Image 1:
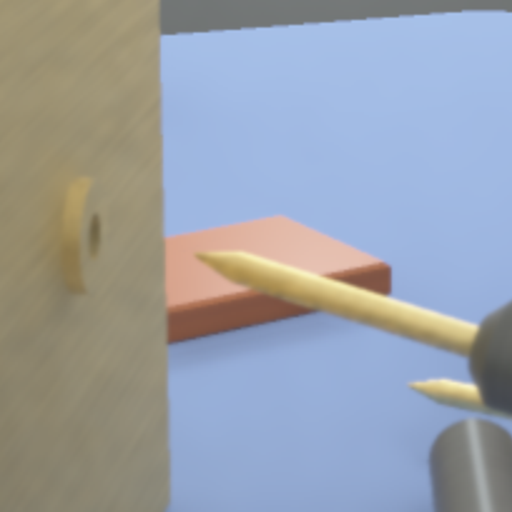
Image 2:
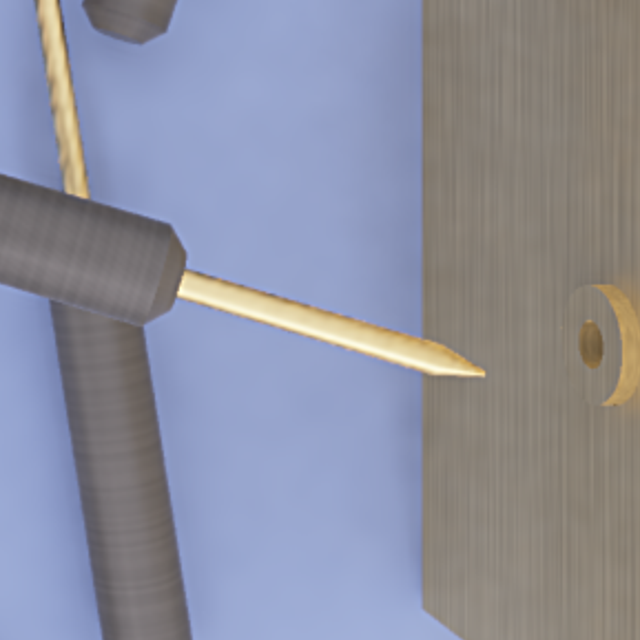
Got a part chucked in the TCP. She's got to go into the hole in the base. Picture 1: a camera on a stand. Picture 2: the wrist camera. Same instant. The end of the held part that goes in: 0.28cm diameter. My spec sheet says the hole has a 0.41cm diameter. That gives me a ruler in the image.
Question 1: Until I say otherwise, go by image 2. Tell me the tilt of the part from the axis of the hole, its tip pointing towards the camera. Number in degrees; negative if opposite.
7
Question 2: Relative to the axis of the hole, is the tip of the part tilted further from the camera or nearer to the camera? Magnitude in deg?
7 degrees nearer
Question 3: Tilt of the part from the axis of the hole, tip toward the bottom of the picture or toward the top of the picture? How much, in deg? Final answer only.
18 degrees down
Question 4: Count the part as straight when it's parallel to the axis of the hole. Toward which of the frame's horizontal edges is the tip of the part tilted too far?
Toward the bottom edge
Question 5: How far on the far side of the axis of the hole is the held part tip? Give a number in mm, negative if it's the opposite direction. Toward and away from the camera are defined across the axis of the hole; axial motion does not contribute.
3
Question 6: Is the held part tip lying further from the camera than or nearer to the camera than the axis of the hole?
Further
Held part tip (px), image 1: (195, 254)
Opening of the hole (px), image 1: (94, 236)
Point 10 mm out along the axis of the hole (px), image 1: (207, 241)
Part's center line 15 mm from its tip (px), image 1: (350, 303)
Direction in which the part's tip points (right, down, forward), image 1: [-0.87, -0.23, 0.44]
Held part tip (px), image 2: (484, 374)
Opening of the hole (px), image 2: (590, 344)
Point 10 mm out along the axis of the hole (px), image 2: (475, 345)
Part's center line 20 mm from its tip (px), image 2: (256, 305)
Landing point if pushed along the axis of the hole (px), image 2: (578, 373)
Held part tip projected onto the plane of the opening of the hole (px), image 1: (102, 250)
